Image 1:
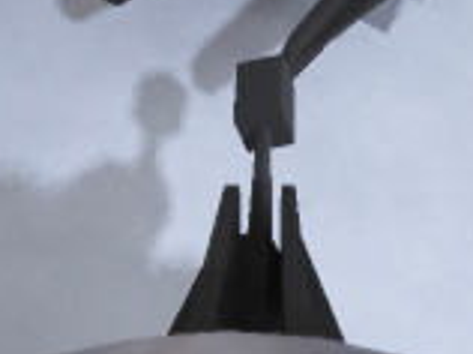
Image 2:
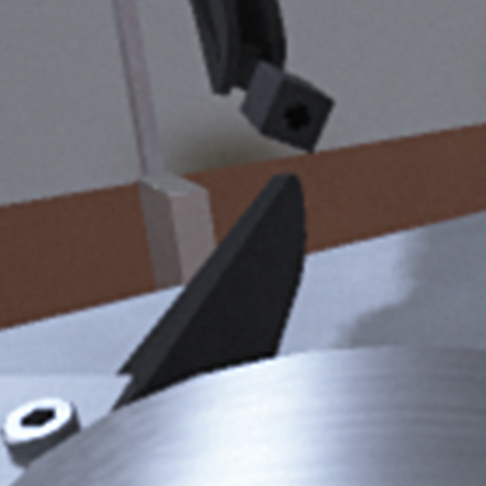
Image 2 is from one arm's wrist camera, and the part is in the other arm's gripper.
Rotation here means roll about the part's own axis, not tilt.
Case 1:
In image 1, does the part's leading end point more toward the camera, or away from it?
Away
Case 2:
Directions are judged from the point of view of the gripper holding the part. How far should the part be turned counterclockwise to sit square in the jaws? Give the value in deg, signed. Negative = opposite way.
-16
